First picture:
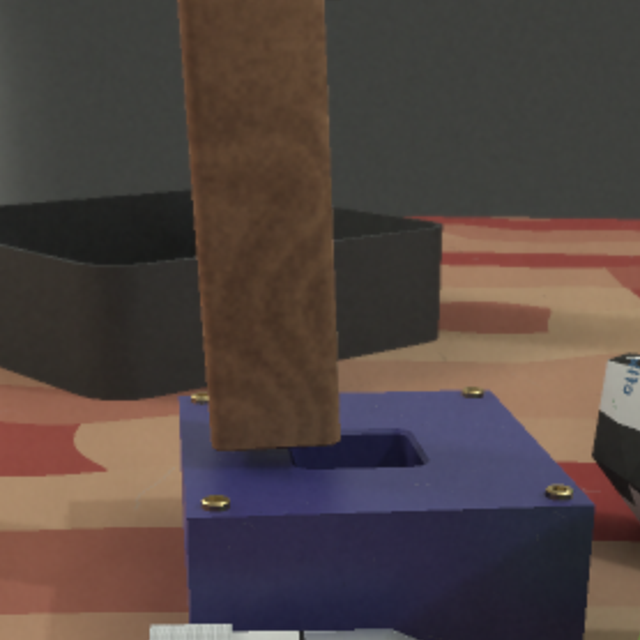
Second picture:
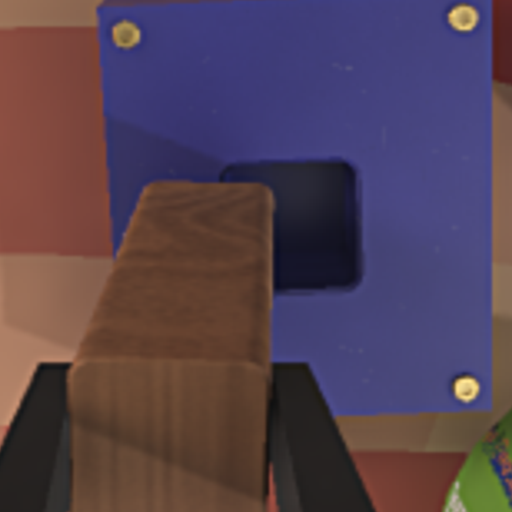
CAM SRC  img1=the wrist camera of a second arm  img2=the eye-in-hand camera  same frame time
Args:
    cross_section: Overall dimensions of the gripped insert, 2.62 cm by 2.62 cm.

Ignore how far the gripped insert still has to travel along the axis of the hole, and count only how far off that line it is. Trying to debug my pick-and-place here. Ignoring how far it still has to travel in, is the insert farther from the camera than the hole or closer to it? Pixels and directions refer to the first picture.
Closer
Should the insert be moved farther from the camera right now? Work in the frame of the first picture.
Yes
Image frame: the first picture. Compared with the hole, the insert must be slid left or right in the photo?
Right
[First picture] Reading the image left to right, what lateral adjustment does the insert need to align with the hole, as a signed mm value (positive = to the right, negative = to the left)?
+16.9 mm
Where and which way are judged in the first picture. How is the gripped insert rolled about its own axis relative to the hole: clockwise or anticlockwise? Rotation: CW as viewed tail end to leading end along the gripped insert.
clockwise
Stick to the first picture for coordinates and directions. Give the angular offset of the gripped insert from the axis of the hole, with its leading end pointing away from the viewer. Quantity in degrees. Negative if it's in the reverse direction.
1
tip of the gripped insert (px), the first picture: [274, 431]
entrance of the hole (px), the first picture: [354, 447]
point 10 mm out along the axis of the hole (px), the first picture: [355, 402]
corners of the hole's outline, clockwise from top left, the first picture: [286, 432], [405, 429], [427, 464], [298, 468]
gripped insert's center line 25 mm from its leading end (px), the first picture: [268, 312]
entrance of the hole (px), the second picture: [291, 228]
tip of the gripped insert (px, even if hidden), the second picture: [207, 245]
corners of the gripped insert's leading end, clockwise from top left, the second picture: [144, 183], [271, 185], [269, 306], [145, 303]
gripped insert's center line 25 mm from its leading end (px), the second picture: [200, 282]
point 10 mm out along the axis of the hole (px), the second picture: [294, 241]
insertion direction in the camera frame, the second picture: [0.03, -0.23, 0.97]
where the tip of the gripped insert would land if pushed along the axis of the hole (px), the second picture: [207, 239]
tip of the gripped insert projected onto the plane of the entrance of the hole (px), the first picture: [275, 452]
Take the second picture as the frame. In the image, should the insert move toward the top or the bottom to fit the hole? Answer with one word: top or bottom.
top
